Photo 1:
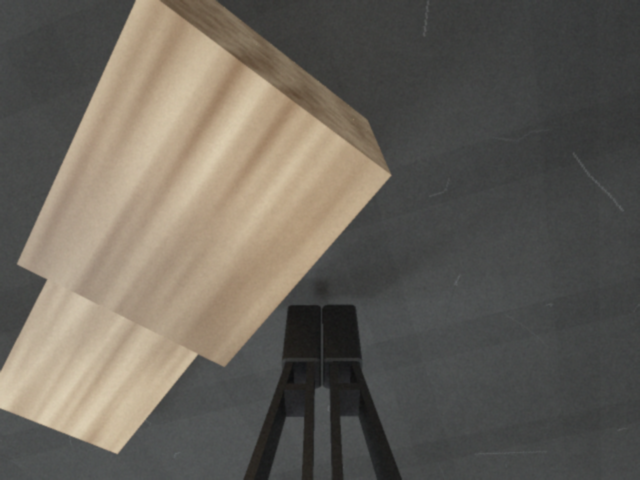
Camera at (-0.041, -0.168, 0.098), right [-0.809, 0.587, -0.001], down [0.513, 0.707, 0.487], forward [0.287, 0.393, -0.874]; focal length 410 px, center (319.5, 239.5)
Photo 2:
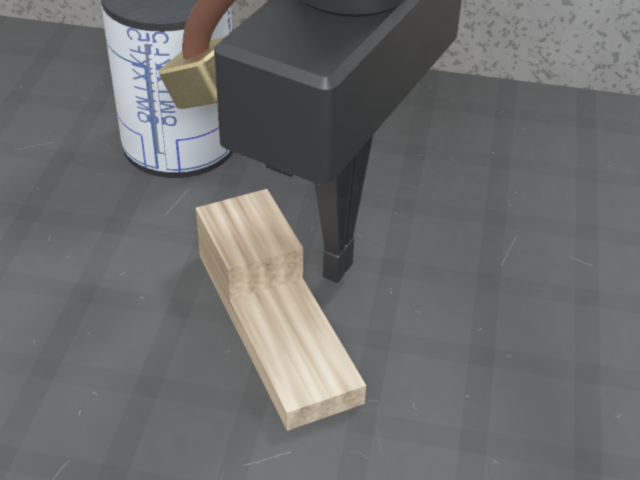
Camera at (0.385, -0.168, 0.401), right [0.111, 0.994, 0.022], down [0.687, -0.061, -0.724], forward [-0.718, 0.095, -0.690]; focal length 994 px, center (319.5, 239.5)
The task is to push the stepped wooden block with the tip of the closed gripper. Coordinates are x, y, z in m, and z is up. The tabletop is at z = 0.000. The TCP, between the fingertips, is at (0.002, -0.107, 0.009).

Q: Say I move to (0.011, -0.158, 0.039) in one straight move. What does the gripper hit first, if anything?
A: The stepped wooden block
